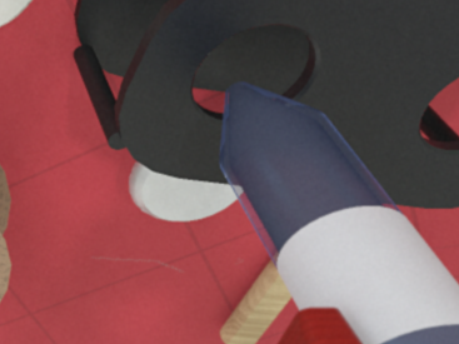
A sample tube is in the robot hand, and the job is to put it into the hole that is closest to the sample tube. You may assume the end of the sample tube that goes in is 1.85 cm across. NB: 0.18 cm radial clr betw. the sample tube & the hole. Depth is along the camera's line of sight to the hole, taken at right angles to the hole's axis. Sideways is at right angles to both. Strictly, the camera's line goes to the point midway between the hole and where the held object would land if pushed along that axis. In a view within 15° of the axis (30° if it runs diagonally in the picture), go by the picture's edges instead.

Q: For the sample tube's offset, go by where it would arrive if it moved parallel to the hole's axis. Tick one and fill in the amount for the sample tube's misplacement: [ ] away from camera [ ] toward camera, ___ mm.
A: Away from camera, 1 mm
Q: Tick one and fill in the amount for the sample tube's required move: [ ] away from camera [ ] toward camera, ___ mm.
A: Toward camera, 1 mm
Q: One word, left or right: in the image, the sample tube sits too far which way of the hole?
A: left
